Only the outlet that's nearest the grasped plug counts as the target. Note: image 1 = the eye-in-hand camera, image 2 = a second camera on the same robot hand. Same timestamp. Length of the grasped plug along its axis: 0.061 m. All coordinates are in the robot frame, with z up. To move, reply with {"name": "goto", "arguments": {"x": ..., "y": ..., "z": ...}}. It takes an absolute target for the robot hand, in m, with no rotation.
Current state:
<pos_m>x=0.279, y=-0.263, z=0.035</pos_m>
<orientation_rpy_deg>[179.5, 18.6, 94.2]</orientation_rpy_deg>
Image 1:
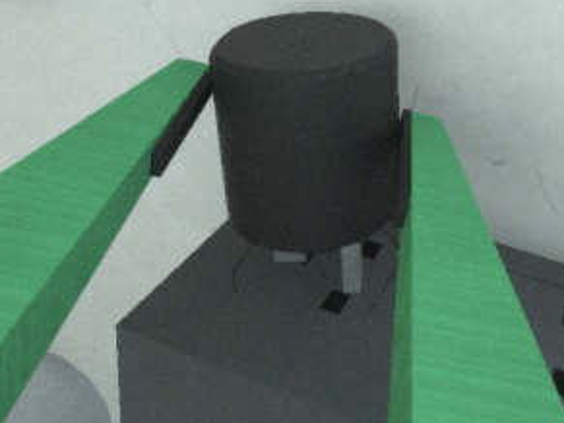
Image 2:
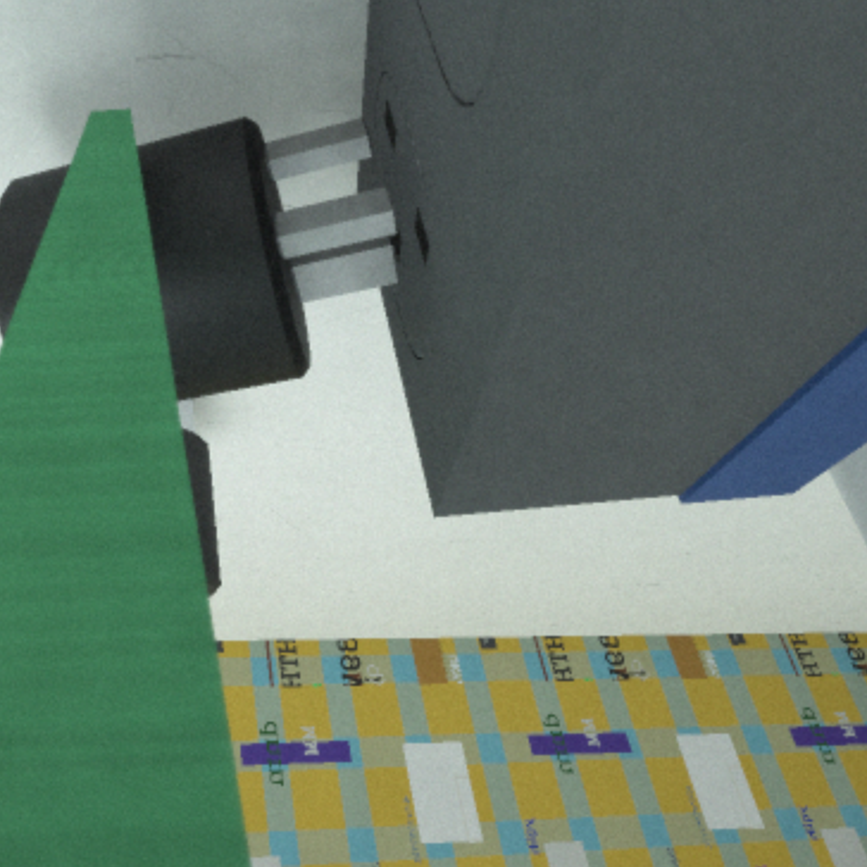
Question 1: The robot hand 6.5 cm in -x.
{"name": "goto", "arguments": {"x": 0.214, "y": -0.263, "z": 0.035}}
